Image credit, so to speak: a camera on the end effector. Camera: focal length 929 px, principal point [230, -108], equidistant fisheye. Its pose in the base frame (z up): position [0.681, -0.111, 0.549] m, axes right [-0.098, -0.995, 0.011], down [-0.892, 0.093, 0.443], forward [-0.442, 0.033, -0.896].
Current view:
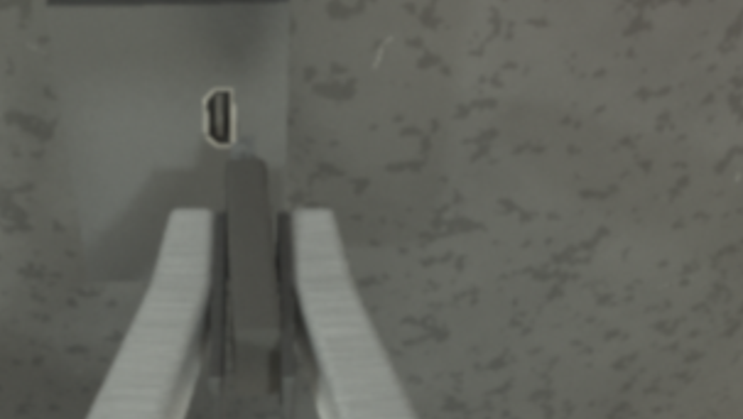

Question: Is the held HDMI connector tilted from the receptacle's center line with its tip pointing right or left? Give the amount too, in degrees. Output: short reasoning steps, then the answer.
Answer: Tip at [242, 161]
30 mm back along its center line: [251, 287]
If it were straight, that would be at [246, 282]
The difference has a component of 5.0 px right
At about 6.1 px/mm, that's 5.0 / 6.1 = 0.8 mm
Its tail end leans asin(0.8 / 30) = 2° that way, so its tip points left
Final answer: Left, 2°
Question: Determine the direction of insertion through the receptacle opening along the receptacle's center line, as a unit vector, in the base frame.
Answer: [0.00, 0.00, -1.00]
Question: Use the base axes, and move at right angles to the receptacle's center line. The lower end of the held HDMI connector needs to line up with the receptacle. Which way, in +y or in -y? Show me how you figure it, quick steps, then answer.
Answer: Move right ≈ -4.5 mm, along [-0.09, -1.00, 0.00]
Move away from the camera ≈ 4.2 mm, along [-1.00, 0.09, 0.00]
y: -4.5 × -1.0 + 4.2 × 0.09 = 4.9 mm
Final answer: +y
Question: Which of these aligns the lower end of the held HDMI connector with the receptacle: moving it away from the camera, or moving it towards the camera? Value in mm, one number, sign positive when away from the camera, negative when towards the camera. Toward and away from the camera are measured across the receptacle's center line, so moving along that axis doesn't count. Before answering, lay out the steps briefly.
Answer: Tip at [242, 161], receptacle at [219, 118]
Gap along the axis ≈ 17.8 mm
Pushed straight in, it lands at [240, 102]
Its miss has a component of 15.6 px towards the camera
Scale that way ≈ 3.72 px/mm
Offset = 15.6 / 3.72 = 4.2 mm
Final answer: 4.2
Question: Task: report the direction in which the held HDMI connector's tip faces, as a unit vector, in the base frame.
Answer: [0.04, 0.02, -1.00]
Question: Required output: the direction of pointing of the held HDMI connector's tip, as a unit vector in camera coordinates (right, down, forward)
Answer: [-0.04, -0.48, 0.88]
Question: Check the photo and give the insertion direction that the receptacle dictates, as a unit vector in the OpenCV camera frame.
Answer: [-0.01, -0.44, 0.90]
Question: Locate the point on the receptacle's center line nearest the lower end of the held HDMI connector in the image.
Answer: [219, 177]
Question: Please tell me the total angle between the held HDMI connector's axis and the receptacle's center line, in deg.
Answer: 3°
